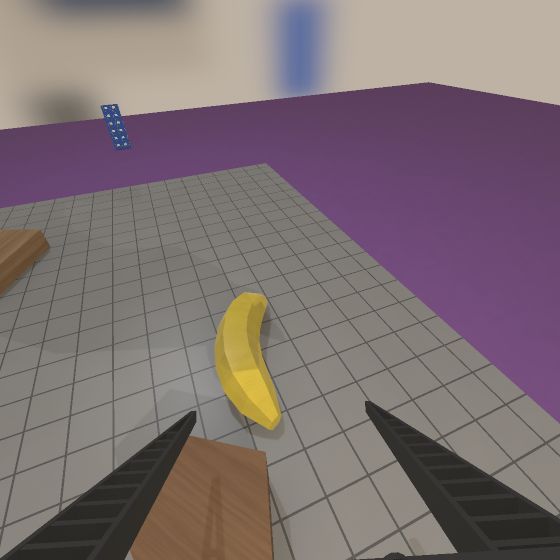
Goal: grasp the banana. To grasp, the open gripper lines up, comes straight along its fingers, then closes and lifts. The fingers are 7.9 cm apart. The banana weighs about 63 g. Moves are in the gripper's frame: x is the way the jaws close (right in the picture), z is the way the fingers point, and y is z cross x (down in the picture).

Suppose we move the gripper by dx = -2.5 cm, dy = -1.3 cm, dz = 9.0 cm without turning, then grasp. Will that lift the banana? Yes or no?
Yes

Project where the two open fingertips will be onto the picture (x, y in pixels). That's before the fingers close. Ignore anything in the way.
(191, 350) and (297, 345)
